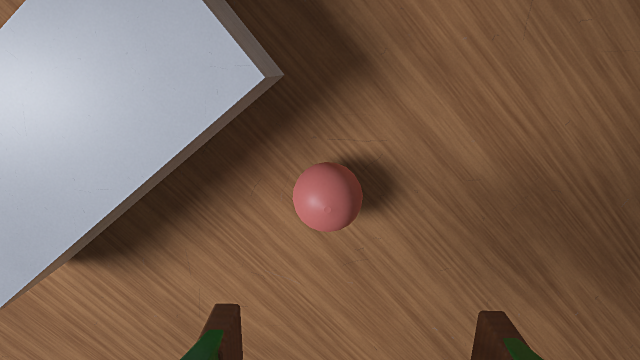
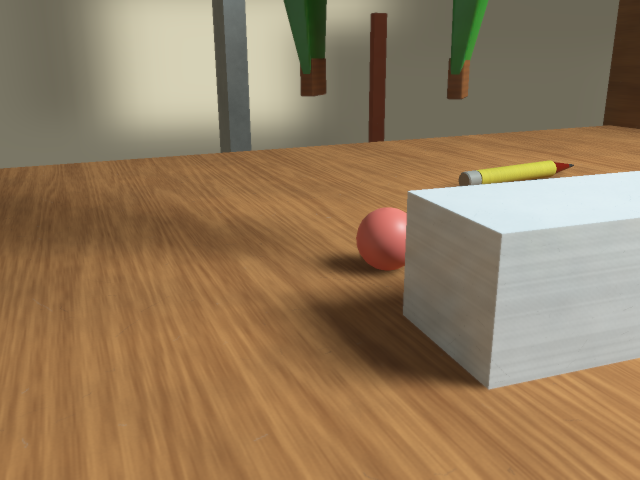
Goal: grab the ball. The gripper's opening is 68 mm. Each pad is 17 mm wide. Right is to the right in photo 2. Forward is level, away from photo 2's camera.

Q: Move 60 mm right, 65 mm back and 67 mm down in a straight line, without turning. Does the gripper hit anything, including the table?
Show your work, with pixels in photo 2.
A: Path of the gripper's tip: (382, 96) to (531, 262)
Height above the table: 86 mm to 19 mm
After 57 mm, a finger hits the plastic block at (544, 179).
Answer: Yes
